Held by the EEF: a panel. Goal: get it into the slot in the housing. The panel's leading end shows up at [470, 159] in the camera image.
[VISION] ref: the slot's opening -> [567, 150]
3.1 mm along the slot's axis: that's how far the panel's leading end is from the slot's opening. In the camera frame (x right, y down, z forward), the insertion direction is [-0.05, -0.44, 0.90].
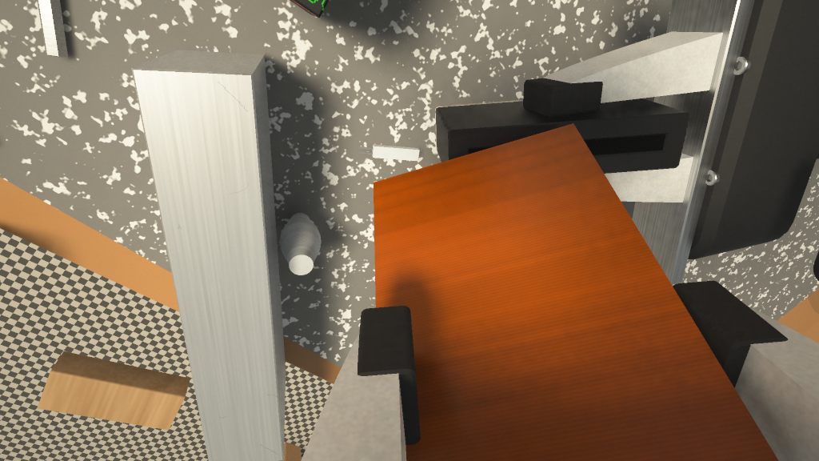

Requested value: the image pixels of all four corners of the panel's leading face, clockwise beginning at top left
[373, 181], [573, 122], [573, 135], [378, 192]
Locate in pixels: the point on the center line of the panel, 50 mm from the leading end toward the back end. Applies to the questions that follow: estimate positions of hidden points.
[515, 320]
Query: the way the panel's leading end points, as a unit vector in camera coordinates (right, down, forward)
[-0.07, -0.72, 0.69]
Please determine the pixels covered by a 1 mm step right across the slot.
3.6
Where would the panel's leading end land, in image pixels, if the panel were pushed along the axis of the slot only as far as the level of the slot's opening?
[468, 156]
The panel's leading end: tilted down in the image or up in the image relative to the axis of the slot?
Up
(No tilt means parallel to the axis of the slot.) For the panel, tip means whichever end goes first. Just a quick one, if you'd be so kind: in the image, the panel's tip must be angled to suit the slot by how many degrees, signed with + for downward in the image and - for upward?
+20°
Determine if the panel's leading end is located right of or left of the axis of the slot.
Left
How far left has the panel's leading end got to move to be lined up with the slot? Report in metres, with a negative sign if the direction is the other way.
-0.027
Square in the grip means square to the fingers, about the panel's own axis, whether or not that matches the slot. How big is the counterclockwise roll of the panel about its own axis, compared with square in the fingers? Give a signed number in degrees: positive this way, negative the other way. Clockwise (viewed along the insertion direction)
15
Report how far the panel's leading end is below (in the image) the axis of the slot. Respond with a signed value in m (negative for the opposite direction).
0.001
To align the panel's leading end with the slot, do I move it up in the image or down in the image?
Up
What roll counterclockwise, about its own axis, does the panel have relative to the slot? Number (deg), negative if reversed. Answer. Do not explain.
15
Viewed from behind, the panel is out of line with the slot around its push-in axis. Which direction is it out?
Counterclockwise
